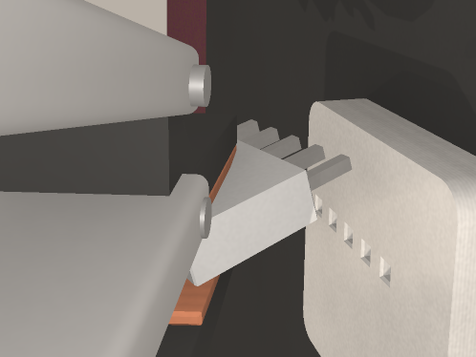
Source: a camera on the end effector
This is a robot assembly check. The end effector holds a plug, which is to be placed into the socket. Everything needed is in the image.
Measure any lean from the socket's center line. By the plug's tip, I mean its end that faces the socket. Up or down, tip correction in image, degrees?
Down 19°

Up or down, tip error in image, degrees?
Up 19°

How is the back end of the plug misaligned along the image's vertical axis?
Tilted down

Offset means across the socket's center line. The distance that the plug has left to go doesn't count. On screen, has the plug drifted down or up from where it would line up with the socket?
Up

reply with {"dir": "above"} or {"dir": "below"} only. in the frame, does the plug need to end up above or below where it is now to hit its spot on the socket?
{"dir": "below"}

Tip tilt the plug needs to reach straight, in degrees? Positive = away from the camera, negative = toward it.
-7°

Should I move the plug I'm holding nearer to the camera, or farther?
I should move it farther.
